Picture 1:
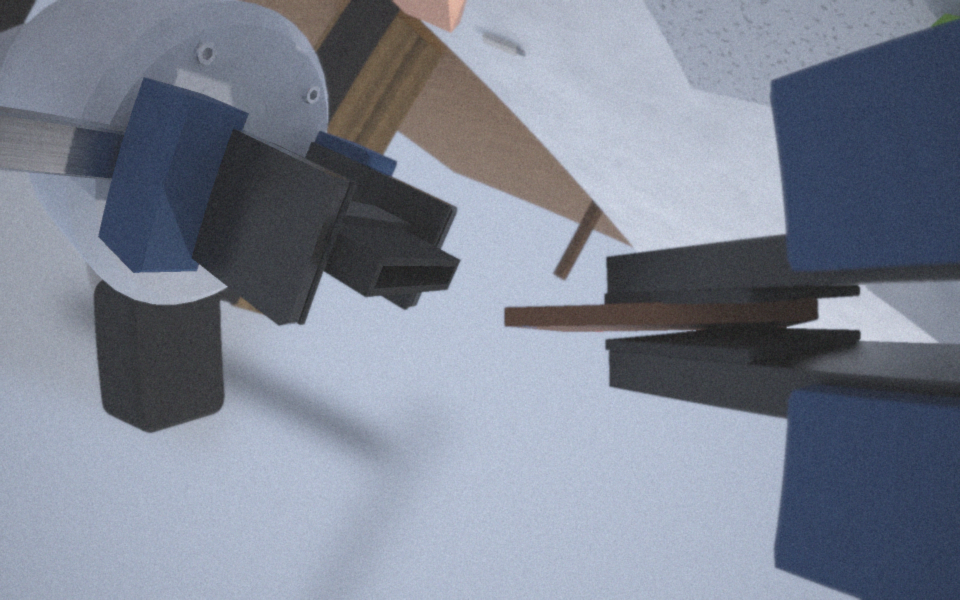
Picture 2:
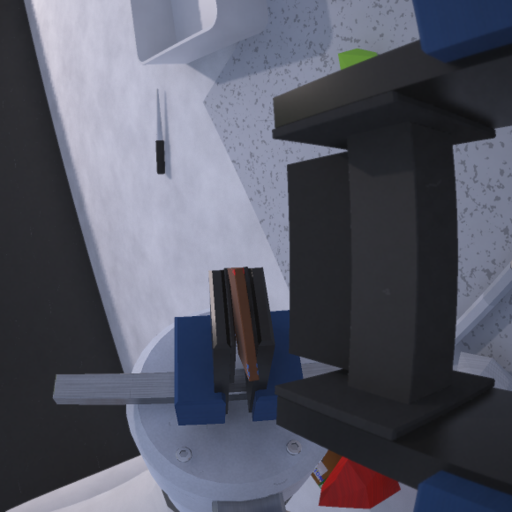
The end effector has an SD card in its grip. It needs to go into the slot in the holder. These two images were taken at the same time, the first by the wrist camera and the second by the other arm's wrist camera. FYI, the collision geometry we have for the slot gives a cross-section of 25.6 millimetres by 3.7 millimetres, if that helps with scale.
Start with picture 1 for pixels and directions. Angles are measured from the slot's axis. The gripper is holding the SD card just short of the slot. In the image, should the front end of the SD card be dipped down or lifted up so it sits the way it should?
up
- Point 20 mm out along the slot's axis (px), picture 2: (234, 256)
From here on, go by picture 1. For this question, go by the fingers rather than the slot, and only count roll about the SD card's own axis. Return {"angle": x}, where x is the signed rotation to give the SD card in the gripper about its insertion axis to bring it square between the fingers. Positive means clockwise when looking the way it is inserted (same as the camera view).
{"angle": -5}
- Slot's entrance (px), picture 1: (419, 276)
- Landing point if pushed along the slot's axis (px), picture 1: (387, 239)
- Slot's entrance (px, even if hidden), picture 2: (305, 258)
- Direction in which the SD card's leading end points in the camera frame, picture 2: [-0.09, -0.04, -0.99]
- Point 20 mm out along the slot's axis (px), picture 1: (520, 332)
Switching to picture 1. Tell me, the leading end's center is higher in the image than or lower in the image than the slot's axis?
Higher
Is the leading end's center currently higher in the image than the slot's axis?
Yes
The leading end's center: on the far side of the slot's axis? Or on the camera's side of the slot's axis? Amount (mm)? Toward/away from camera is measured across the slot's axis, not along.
Camera's side, 15.5 mm
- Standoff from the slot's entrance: 24.8 mm
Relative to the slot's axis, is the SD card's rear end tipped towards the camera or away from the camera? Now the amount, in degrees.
Towards, 11°
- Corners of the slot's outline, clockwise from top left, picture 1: (383, 265), (455, 266), (447, 283), (373, 288)
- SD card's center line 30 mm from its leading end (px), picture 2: (236, 311)
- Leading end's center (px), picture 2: (247, 325)
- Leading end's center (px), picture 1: (539, 321)
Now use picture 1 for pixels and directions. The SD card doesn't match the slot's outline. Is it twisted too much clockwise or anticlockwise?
clockwise
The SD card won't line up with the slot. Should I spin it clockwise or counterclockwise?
Spin it 7° counterclockwise.
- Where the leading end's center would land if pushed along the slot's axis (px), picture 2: (331, 346)
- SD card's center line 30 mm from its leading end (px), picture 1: (782, 316)
